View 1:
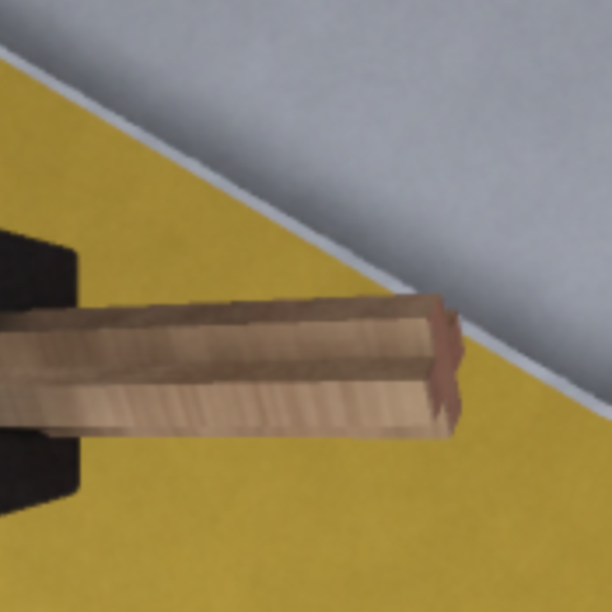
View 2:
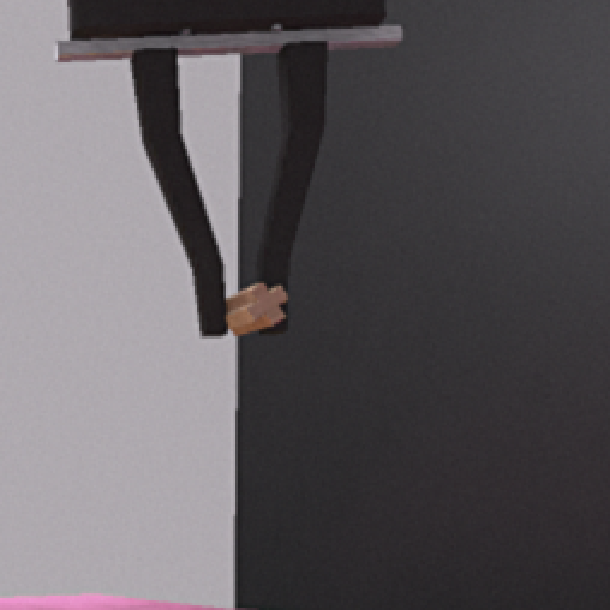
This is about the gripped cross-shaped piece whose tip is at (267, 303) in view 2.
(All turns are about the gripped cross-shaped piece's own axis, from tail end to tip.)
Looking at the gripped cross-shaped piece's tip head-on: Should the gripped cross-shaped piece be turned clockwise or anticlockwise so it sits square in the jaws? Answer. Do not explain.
Clockwise

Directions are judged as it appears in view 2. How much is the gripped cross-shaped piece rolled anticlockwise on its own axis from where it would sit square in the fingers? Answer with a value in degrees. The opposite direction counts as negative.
31

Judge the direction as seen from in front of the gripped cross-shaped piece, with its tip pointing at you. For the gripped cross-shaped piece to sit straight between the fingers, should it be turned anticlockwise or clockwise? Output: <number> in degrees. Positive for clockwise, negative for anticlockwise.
31
